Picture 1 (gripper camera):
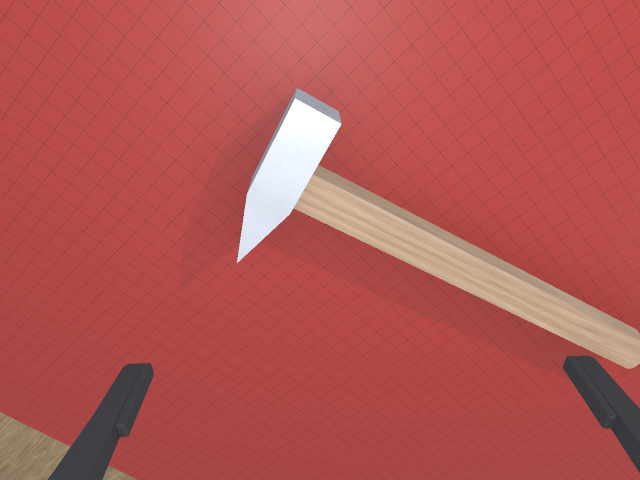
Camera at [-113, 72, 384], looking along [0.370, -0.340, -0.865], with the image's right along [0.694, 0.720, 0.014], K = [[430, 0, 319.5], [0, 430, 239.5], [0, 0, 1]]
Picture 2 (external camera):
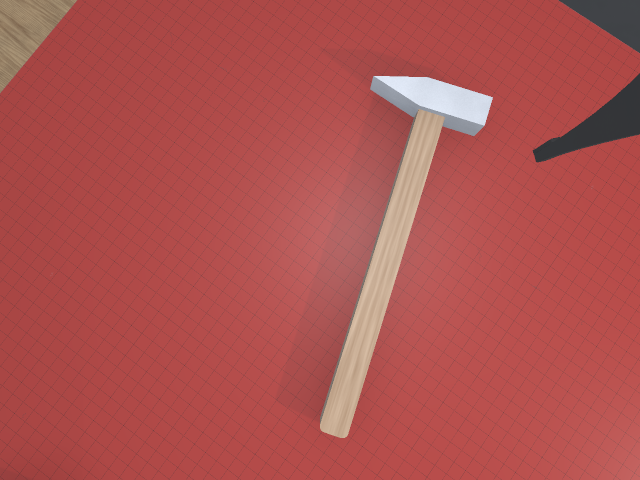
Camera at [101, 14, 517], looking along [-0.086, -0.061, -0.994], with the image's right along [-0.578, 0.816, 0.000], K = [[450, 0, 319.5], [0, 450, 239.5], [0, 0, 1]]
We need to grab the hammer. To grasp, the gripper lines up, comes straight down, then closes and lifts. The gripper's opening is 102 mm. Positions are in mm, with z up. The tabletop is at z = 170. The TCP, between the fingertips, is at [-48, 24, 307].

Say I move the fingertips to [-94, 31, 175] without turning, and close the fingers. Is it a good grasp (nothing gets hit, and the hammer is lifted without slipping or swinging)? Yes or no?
No
